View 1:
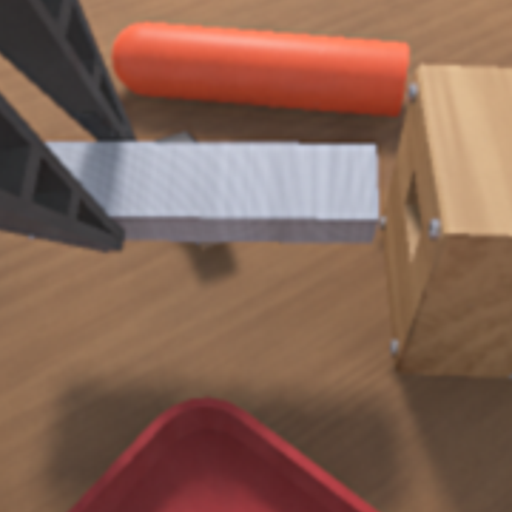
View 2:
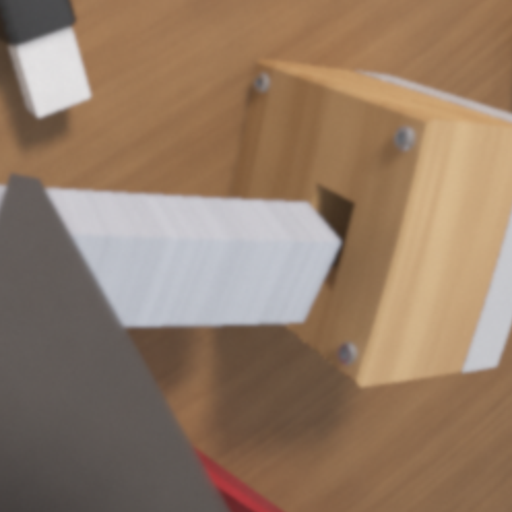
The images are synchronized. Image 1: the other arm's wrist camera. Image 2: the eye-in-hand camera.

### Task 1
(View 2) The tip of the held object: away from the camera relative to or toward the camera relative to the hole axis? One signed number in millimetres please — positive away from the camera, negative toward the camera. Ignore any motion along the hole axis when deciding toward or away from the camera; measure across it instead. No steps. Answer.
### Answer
-8
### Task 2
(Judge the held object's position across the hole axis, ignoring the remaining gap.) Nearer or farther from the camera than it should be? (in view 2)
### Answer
nearer
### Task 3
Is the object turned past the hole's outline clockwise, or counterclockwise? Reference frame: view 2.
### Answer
clockwise
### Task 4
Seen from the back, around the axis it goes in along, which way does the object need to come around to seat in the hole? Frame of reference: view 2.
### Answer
Counterclockwise
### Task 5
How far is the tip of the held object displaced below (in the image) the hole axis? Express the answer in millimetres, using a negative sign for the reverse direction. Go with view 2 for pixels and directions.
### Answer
6
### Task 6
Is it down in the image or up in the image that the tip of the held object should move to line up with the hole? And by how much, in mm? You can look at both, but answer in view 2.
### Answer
6 mm up
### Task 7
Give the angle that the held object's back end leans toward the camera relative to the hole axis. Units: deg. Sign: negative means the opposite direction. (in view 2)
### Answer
-2
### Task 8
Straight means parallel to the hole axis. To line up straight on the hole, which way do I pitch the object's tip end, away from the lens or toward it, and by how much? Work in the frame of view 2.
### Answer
Away from the lens, 2°
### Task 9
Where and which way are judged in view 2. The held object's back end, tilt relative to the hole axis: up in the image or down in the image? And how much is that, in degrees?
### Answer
1° up
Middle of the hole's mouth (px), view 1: (412, 215)
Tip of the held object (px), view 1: (373, 195)
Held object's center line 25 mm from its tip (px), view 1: (275, 194)
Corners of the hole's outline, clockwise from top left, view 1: (413, 168), (422, 227), (411, 262), (404, 204)
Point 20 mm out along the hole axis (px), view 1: (337, 212)
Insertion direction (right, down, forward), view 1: [1.00, 0.03, 0.01]
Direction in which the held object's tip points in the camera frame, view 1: [1.00, 0.01, -0.02]
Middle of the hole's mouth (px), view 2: (324, 236)
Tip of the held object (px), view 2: (305, 262)
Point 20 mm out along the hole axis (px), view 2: (252, 236)
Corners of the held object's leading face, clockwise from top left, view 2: (307, 202), (340, 241), (302, 322), (274, 280)
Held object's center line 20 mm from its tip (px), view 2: (224, 261)
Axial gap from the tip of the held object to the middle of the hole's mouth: 12 mm
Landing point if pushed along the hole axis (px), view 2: (347, 261)
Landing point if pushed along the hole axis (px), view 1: (420, 196)
